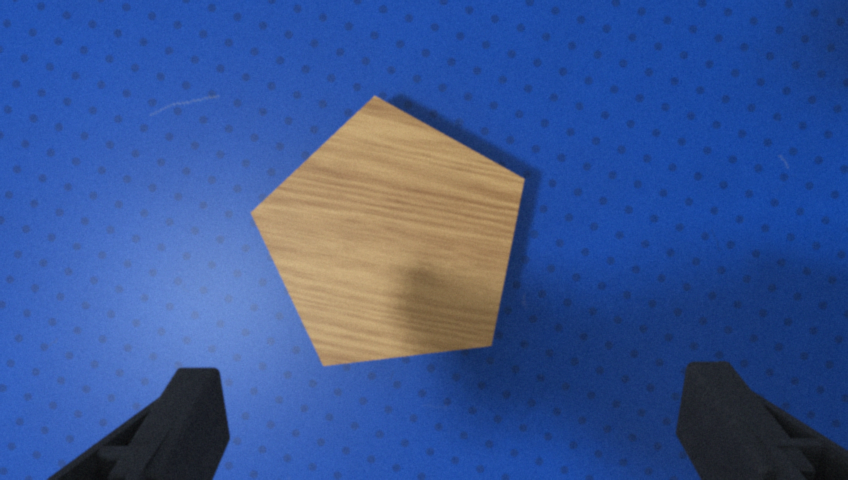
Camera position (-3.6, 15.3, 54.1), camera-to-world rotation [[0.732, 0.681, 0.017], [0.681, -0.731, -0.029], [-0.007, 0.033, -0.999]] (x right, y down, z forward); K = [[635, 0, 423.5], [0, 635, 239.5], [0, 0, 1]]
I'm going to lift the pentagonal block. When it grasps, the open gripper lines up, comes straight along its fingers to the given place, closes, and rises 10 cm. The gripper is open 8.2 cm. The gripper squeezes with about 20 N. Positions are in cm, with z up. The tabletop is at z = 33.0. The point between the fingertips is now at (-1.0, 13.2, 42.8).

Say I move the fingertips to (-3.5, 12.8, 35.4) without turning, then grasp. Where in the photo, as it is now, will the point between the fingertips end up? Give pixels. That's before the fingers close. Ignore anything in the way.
(372, 281)

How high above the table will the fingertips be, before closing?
2.4 cm

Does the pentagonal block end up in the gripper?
No.
